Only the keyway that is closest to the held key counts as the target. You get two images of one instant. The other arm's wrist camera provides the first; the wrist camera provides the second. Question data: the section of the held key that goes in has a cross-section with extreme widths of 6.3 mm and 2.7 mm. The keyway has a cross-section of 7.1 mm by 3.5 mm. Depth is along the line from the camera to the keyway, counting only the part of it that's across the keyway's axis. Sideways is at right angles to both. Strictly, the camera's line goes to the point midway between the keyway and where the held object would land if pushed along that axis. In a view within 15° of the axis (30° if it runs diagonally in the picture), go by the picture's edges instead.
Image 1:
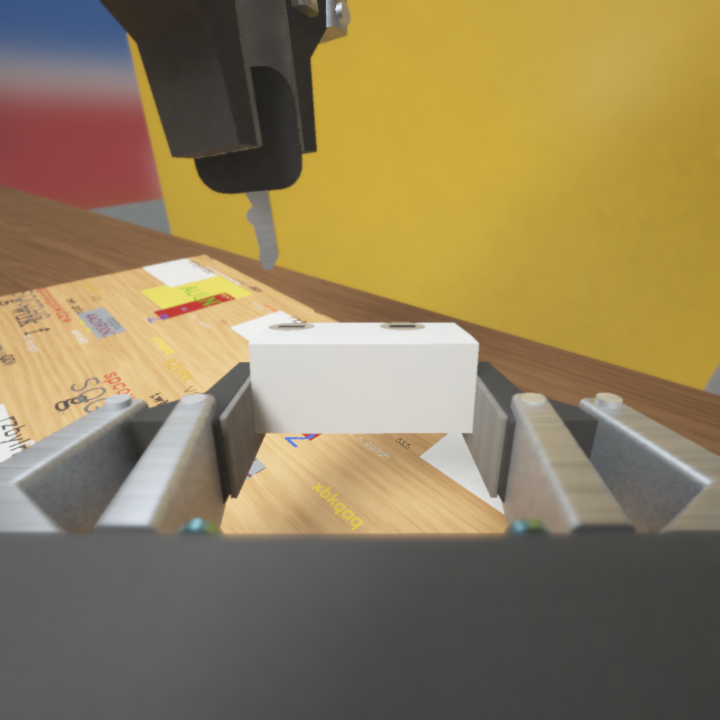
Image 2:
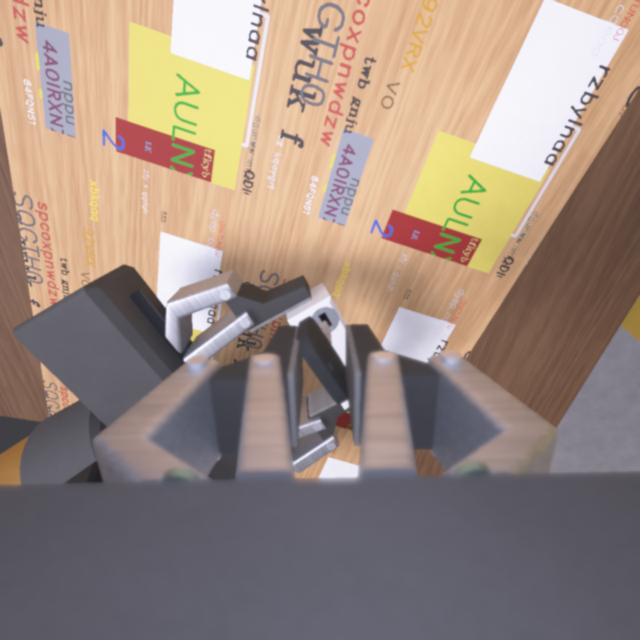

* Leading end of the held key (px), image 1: (268,268)
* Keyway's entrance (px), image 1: (291,326)
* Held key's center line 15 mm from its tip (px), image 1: (257,206)
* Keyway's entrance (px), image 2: (325,320)
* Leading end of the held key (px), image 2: (323,324)
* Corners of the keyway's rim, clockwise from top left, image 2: (317,315), (324,311), (332,324), (325,328)
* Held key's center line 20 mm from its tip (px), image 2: (324,344)
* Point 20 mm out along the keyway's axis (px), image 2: (333,338)
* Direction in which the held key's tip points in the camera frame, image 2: [-0.01, -0.33, 0.94]
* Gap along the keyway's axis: 15.1 mm
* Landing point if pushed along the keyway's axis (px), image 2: (318,311)
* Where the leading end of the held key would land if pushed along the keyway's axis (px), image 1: (272,327)
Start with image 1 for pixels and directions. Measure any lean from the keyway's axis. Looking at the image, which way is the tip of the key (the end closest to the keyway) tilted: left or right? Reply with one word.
right
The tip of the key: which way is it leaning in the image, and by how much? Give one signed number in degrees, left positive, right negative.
-6.2°
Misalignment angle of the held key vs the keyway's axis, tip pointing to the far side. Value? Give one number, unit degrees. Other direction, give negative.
5.8
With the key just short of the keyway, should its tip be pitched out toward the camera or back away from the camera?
Out toward the camera
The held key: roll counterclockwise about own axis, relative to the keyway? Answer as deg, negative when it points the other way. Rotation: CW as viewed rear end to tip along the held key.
3.4
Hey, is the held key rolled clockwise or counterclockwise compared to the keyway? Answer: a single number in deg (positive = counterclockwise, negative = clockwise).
3.4
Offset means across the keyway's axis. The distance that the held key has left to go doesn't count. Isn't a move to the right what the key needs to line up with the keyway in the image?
Yes
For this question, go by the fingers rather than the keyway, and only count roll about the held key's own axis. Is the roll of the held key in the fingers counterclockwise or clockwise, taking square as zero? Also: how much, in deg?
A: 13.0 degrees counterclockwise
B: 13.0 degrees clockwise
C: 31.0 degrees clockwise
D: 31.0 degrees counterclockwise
D
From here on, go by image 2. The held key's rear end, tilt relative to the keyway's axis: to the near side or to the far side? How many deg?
Near side, 4.2 degrees
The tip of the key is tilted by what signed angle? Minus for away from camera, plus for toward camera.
-4.2°
